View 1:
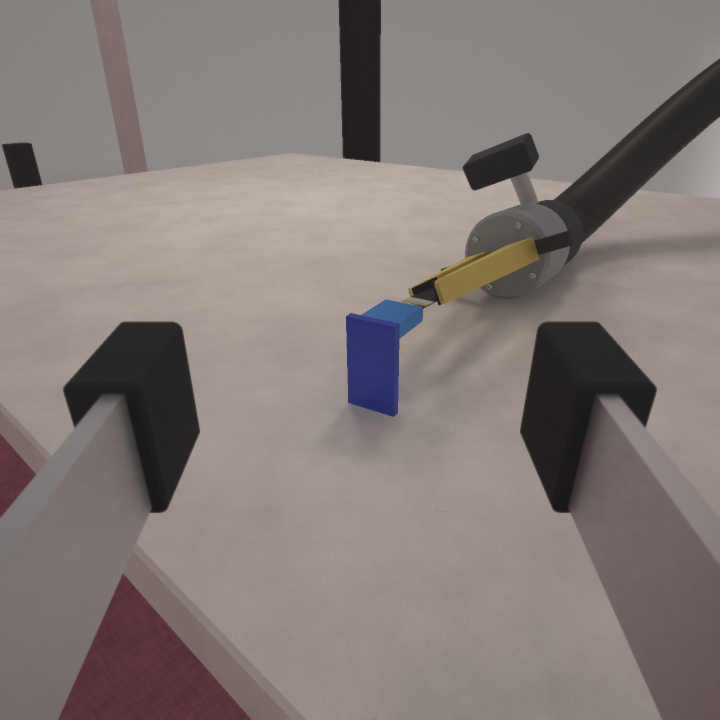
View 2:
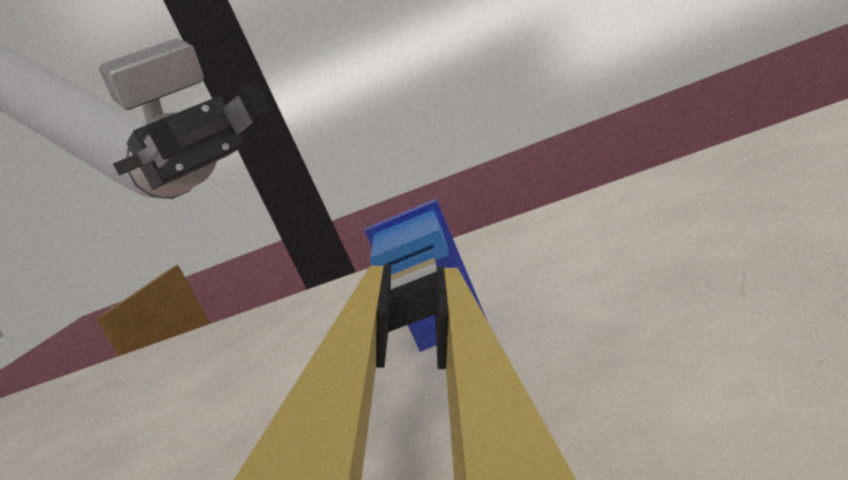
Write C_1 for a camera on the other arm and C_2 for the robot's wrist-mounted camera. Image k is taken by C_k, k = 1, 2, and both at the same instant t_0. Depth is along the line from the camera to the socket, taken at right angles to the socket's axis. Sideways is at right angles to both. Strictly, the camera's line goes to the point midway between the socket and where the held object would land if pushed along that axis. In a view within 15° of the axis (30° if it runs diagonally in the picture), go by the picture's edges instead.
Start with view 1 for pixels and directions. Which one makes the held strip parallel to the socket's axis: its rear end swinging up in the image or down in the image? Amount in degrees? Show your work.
Tip at [413, 303]
20 mm back along its center line: [429, 295]
If it were straight, that would be at [428, 292]
The difference has a component of 2.6 px down in the image
At about 1.73 px/mm, that's 2.6 / 1.73 = 1.5 mm
Its rear end leans asin(1.5 / 20) = 4° that way, so its tip points up in the image
Final answer: 4° up
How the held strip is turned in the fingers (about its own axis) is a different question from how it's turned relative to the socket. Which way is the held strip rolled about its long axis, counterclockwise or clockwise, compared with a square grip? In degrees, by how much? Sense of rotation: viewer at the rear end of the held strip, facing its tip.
24° counterclockwise
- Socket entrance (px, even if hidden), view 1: [403, 310]
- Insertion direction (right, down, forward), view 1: [-0.52, 0.39, -0.76]
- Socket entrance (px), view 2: [409, 256]
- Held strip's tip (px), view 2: [410, 268]
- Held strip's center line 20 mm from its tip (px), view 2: [412, 297]
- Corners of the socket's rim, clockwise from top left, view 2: [385, 264], [432, 244], [434, 248], [386, 268]
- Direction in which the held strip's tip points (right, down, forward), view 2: [-0.04, -0.33, 0.94]
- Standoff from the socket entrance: 11.6 mm
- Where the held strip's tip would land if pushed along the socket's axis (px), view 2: [409, 257]
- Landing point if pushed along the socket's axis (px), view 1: [403, 310]
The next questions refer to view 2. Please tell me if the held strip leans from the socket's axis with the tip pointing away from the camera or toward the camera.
Toward
